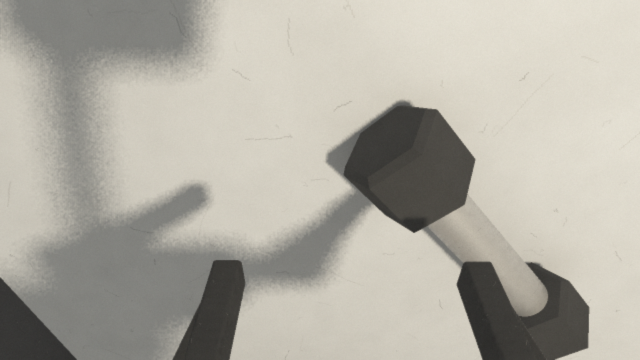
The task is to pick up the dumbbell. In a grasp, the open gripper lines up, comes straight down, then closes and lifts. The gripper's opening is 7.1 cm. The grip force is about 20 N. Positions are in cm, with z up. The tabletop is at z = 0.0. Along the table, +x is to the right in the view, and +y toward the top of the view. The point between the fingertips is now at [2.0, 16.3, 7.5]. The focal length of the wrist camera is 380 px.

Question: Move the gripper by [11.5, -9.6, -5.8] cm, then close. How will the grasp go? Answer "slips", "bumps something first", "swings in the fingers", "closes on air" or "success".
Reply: swings in the fingers
